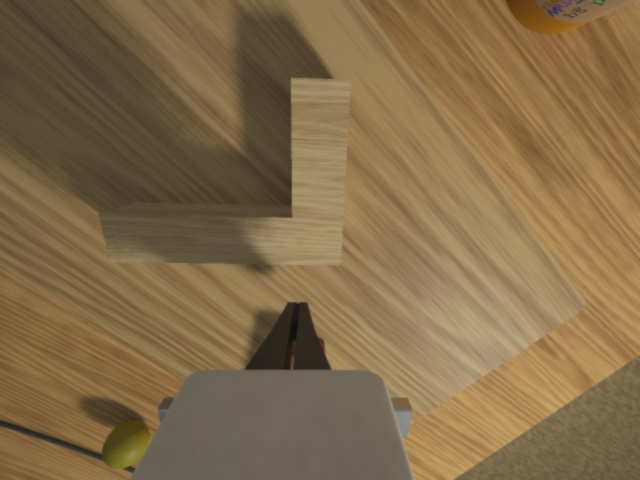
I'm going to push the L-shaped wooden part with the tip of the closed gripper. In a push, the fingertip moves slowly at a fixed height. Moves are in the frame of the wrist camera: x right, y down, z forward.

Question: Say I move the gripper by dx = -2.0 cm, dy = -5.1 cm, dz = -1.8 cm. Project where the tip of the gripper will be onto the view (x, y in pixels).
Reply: [260, 230]

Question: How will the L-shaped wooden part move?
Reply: It slides along with almost no turn.

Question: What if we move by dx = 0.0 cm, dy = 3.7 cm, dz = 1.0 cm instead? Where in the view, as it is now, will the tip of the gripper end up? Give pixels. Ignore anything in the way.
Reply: [299, 361]

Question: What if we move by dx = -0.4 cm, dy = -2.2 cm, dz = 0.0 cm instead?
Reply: [292, 276]

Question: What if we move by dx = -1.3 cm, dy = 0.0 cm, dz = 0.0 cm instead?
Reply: [277, 311]
